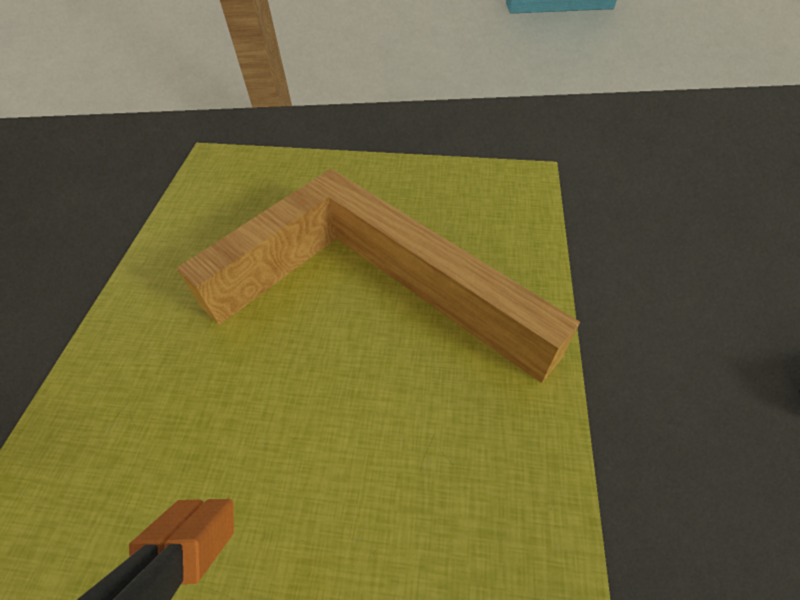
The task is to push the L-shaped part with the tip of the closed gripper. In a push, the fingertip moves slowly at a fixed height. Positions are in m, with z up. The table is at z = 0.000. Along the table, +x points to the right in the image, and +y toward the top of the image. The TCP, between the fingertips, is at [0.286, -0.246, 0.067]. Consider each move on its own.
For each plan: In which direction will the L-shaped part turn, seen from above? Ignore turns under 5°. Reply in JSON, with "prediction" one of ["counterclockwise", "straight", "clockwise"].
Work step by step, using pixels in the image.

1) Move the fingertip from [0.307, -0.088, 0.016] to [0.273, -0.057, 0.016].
Center of mass: [369, 260]
Path: [341, 241] to [291, 206]
The line of the push goes through the center of mass.
That leaves almost no lever to turn it.
Answer: {"prediction": "straight"}

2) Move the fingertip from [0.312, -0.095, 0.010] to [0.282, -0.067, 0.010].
Center of mass: [369, 260]
Path: [351, 257] to [305, 224]
Looking along the push, its line passes 0.001 m left of the center of mass.
That leaves almost no lever to turn it.
Answer: {"prediction": "straight"}
